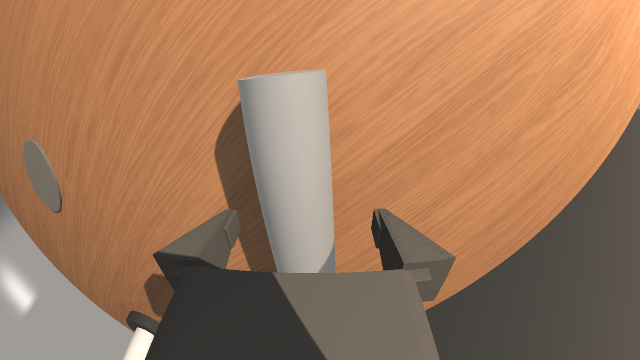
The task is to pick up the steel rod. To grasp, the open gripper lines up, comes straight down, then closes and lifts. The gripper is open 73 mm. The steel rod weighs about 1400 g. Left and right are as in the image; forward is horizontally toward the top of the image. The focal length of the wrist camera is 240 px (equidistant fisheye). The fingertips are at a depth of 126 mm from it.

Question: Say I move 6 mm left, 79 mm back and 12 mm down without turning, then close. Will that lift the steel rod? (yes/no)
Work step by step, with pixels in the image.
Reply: Open fingertips: [256, 287] and [348, 288]
Their height above the table: 23 mm
Way in: clear.
Between the pads: nothing. They close 9 mm to the side of it.
Answer: no

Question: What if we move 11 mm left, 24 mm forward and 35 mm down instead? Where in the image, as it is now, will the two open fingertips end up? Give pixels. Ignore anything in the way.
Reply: [232, 155] and [347, 152]

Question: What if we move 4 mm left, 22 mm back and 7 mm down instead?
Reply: [242, 239] and [359, 240]

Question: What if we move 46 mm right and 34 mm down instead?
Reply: [322, 188] and [426, 187]

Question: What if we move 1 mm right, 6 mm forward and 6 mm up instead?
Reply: [236, 217] and [378, 216]

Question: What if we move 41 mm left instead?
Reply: [178, 215] and [296, 219]

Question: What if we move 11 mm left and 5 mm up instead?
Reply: [218, 224] and [353, 225]
